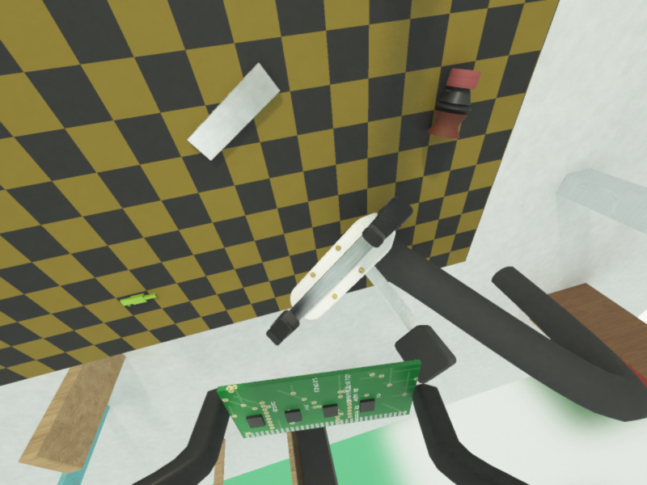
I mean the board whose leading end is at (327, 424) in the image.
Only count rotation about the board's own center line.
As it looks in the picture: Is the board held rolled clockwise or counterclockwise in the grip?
counterclockwise
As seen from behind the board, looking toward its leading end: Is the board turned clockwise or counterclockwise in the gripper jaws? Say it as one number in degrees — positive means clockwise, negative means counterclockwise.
-4.8
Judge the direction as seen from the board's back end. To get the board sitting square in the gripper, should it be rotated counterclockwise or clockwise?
clockwise
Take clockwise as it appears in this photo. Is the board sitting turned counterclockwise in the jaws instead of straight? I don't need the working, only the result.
yes
